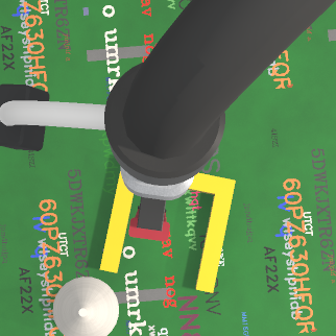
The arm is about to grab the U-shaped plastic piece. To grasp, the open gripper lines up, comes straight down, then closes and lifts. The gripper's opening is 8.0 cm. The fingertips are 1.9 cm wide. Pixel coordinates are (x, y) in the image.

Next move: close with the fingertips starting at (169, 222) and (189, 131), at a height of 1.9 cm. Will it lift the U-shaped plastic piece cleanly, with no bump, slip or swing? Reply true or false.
false
